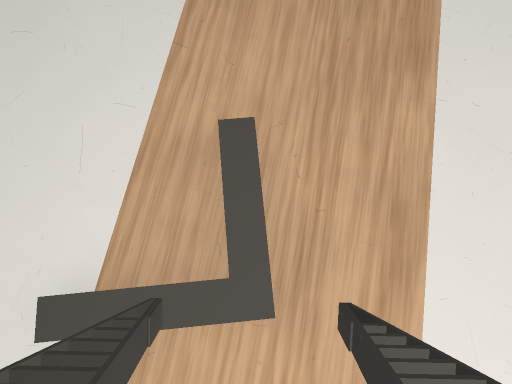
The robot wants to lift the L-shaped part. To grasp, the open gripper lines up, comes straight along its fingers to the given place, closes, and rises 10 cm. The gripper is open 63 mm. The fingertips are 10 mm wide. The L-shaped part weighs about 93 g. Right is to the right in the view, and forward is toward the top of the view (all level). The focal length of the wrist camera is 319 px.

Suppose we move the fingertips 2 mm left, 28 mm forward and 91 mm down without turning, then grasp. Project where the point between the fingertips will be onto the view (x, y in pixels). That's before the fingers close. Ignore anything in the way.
[248, 252]

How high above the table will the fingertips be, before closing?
8 mm

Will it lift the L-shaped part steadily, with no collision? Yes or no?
Yes

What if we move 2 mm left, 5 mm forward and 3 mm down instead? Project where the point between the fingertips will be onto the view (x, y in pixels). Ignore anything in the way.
[246, 297]

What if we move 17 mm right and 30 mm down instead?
[287, 306]

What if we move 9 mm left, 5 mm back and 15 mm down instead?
[228, 322]

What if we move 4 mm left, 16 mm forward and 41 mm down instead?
[242, 270]
